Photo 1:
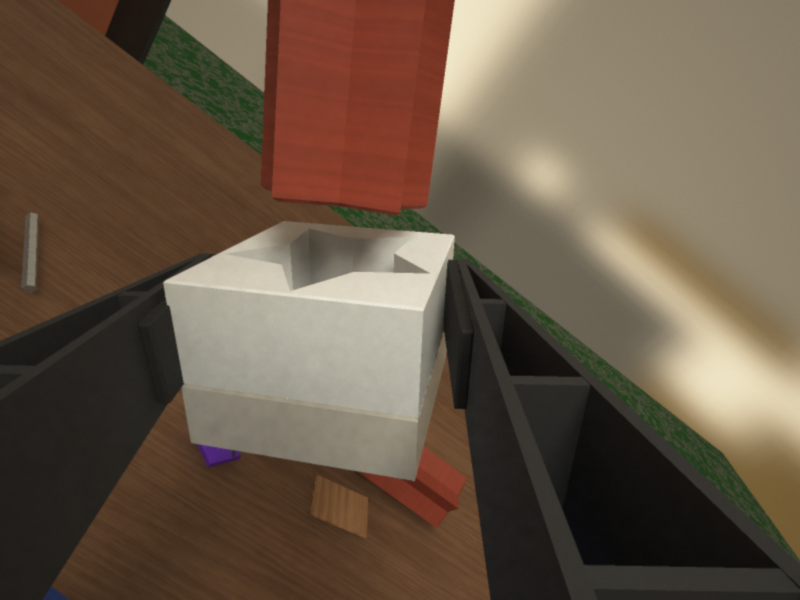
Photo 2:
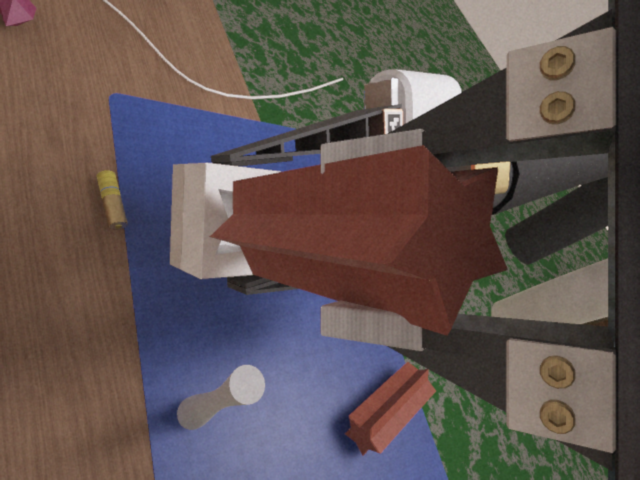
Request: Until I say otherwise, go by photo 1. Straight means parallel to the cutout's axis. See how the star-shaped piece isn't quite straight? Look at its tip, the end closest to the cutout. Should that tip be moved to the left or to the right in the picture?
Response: Right
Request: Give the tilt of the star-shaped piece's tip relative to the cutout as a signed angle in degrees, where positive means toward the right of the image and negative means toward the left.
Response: -6°
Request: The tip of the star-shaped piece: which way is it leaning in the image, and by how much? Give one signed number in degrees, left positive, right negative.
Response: 6°
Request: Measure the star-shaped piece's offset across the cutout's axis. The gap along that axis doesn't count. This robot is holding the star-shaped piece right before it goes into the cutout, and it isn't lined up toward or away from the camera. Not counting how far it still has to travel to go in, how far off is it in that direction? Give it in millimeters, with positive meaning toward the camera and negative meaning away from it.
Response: -5.8 mm
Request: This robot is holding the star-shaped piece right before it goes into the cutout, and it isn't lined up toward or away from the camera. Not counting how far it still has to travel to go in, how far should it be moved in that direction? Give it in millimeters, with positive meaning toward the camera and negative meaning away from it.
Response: +5.8 mm
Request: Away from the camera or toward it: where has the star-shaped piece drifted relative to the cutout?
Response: Away from it
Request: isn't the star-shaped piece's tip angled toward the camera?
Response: yes
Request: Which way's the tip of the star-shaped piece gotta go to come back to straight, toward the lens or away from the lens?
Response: Away
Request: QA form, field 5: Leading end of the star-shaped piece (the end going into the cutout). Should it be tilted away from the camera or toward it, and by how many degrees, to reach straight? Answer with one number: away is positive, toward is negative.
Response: 5°
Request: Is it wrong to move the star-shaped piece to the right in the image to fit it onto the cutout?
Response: Yes
